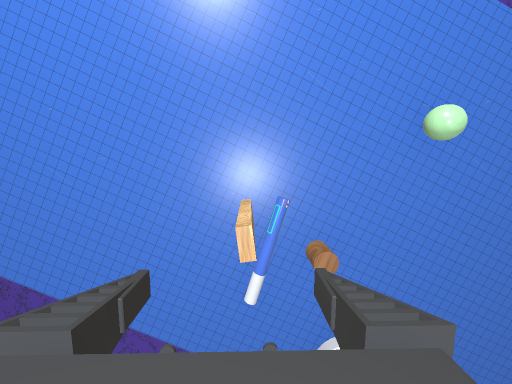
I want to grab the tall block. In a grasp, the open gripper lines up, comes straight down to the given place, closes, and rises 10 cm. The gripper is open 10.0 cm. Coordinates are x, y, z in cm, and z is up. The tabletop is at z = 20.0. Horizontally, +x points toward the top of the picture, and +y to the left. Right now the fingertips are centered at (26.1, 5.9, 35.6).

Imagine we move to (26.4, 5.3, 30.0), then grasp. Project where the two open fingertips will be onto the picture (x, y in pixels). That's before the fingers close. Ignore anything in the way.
(185, 245) and (303, 245)

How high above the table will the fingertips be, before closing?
10.0 cm

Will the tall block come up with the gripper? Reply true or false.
true
